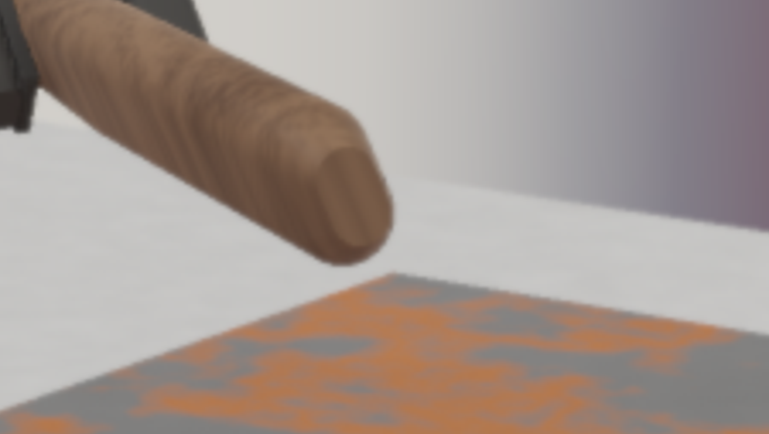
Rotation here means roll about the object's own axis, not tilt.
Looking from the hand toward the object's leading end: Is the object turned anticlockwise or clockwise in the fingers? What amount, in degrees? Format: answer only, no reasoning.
Clockwise, 20°

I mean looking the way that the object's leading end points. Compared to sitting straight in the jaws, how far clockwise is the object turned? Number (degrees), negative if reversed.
20
